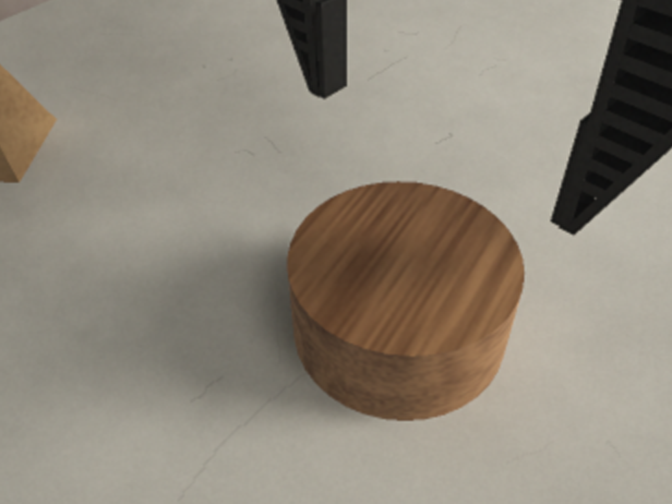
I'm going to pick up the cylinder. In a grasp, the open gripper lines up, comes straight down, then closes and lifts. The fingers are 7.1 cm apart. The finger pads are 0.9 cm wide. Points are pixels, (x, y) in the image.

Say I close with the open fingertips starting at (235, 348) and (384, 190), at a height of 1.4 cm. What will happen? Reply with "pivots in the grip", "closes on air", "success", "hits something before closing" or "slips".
slips
